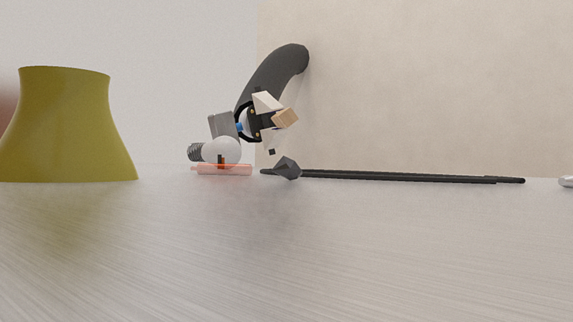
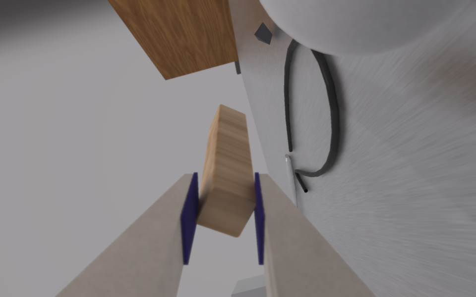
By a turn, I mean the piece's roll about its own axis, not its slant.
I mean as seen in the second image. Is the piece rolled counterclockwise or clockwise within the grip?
clockwise
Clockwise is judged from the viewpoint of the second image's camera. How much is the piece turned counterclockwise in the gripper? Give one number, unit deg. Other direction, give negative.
-24.2
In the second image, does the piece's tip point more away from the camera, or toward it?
away
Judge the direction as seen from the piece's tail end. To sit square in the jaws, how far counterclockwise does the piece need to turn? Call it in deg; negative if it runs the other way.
+24.2
